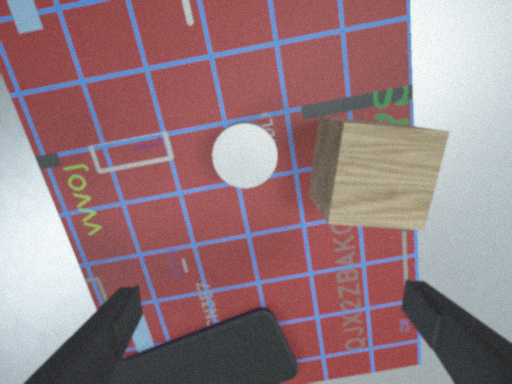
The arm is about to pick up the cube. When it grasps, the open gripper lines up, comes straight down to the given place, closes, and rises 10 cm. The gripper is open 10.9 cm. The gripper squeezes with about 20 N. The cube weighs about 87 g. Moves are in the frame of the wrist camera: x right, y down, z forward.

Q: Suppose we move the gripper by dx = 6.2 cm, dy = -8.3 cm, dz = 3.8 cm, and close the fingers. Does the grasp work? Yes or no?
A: Yes

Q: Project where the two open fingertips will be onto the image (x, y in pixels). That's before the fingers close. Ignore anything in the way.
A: (283, 119) and (482, 117)

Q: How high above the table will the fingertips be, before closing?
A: 3.3 cm

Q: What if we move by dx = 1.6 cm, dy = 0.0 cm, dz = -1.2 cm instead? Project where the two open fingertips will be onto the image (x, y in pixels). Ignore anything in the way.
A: (172, 310) and (459, 304)

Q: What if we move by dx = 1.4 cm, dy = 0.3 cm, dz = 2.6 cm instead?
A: (188, 286) and (404, 281)
